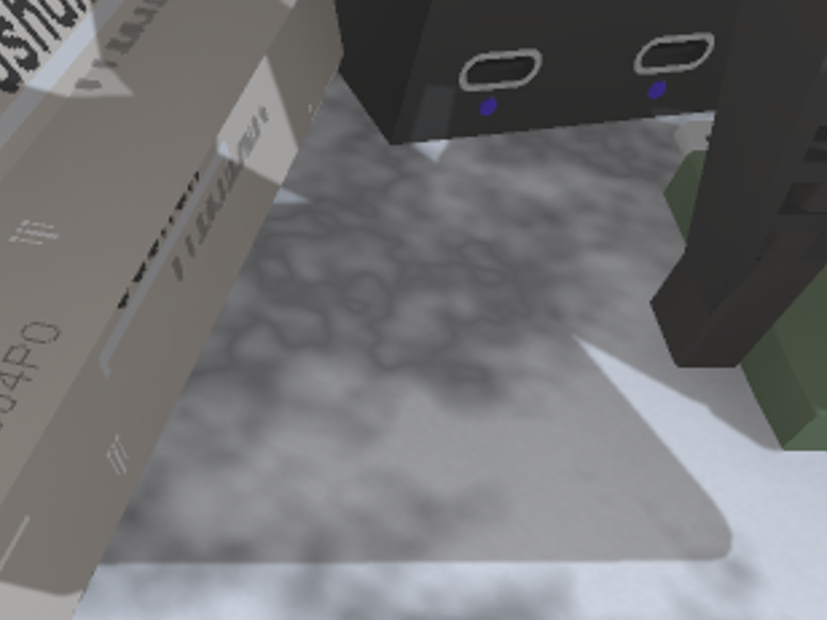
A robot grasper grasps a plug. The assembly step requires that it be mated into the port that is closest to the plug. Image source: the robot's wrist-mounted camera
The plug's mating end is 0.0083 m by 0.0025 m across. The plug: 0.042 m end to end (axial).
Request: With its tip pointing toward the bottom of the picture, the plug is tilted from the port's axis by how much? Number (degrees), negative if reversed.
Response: -11

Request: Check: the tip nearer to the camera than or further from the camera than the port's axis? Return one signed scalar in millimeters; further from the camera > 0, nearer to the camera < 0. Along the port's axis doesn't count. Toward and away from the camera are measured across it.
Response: -3.5

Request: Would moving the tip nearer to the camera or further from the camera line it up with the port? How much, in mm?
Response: further, 3.5 mm

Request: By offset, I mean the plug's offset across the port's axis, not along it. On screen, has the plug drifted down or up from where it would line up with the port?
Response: Down

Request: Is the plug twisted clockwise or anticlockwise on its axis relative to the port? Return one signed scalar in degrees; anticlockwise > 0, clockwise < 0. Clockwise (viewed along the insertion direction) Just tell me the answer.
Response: 2

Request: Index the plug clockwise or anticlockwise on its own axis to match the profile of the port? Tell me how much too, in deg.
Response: clockwise, 2°

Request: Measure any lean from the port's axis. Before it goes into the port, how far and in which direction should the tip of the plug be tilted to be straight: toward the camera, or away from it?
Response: 8° toward the camera

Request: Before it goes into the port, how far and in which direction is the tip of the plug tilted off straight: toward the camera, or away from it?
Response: 8° away from the camera
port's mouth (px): [674, 53]
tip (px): [712, 129]
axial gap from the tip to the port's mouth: 15.2 mm
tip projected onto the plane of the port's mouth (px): [638, 62]
